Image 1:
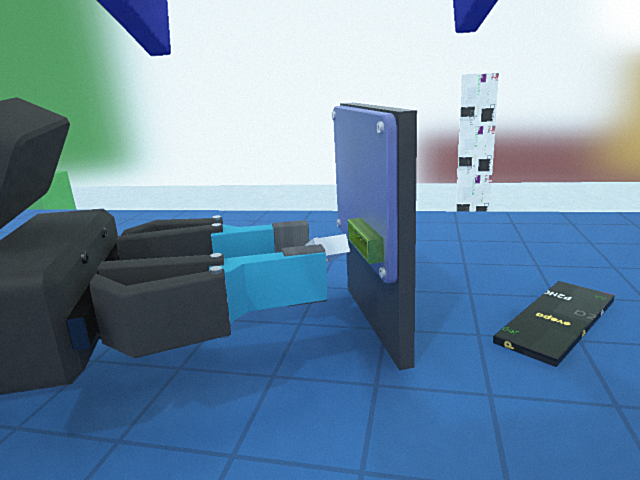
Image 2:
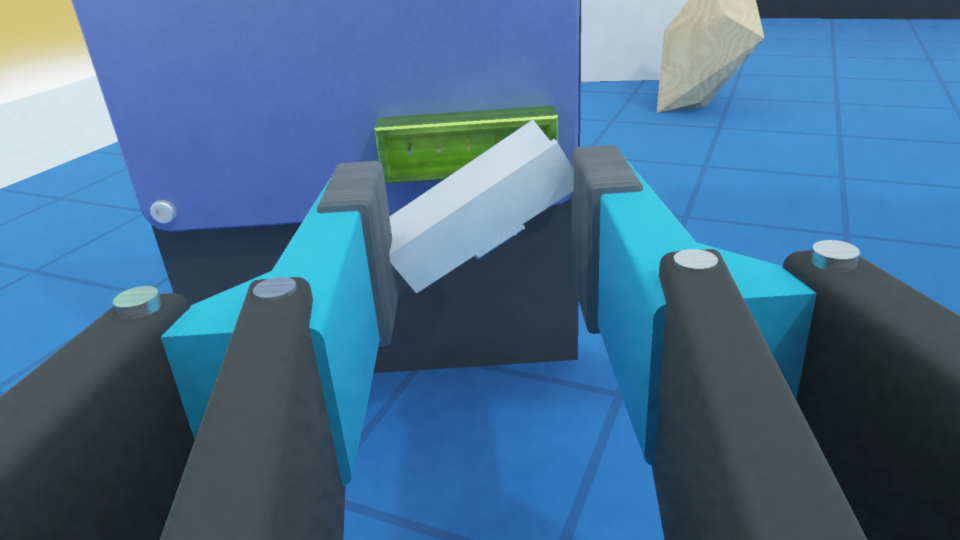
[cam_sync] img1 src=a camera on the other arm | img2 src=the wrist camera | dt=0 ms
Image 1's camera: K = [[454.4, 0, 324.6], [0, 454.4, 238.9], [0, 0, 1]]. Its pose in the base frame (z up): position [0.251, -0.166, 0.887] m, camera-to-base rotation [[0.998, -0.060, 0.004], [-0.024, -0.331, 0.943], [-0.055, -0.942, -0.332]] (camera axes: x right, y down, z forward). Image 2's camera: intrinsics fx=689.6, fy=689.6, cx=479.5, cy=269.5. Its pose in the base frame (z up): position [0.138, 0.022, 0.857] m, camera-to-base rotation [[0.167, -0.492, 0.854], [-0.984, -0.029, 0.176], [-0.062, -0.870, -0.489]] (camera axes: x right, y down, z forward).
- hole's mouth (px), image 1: (357, 240)
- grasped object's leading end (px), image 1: (337, 249)
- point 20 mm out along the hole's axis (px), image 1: (318, 245)
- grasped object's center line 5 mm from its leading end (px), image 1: (328, 250)
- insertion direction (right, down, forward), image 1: [0.97, -0.12, 0.19]
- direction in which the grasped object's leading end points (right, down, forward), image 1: [0.94, -0.14, 0.31]
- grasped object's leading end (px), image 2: (470, 186)
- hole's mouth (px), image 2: (468, 151)
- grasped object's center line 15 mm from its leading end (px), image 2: (482, 217)
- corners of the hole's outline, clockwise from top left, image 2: (383, 135), (550, 124), (550, 166), (388, 177)
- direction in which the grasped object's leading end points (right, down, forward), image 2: [-0.15, -0.46, 0.88]
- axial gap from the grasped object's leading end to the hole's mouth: 11 mm
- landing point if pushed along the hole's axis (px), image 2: (470, 166)
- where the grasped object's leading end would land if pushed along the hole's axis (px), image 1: (357, 246)
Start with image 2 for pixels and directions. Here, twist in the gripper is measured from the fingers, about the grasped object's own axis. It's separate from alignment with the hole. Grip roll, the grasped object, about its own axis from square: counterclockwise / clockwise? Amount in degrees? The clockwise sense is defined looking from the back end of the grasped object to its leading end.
counterclockwise, 29.3 degrees
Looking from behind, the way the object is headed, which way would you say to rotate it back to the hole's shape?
Clockwise.
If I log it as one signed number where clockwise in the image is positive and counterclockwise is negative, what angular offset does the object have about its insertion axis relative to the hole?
-29.2°
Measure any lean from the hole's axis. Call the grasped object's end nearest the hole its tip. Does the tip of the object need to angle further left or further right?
Further right
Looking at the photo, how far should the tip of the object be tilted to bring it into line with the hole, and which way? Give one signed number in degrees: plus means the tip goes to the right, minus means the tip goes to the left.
7.1°
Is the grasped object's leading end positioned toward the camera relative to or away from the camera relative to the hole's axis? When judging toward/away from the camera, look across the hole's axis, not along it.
away
